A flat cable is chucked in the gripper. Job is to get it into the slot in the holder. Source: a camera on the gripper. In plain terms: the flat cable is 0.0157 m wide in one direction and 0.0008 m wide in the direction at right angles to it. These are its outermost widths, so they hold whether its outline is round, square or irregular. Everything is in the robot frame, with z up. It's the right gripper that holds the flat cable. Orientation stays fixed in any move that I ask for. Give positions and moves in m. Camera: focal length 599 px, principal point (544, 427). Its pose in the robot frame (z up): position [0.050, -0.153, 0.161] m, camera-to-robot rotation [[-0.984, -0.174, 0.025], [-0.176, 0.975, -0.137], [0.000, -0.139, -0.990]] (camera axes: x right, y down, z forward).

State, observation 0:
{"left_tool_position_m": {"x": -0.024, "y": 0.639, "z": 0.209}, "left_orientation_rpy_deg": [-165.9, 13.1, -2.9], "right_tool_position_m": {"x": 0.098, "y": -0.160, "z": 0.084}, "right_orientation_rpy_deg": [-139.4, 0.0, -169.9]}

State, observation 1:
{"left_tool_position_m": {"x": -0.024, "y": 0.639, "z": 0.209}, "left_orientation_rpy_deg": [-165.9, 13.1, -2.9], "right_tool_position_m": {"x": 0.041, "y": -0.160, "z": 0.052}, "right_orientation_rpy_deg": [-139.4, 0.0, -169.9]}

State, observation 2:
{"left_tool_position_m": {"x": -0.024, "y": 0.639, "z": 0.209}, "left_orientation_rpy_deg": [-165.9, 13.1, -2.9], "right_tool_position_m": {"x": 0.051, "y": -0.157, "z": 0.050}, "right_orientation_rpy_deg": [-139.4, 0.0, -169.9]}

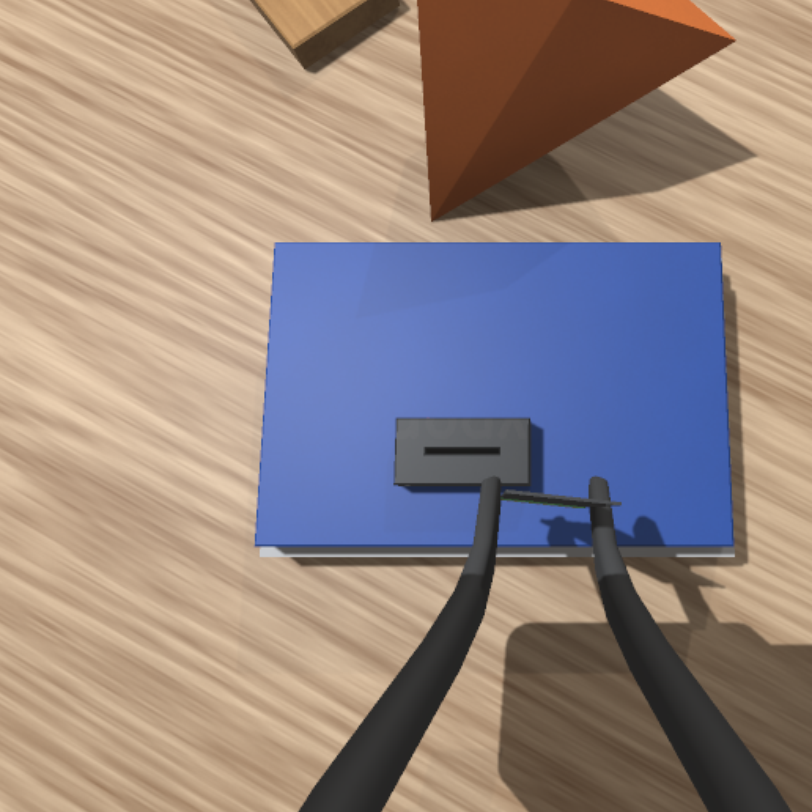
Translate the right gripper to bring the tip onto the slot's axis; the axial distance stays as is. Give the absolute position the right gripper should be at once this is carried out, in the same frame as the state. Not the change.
{"x": 0.070, "y": -0.165, "z": 0.050}
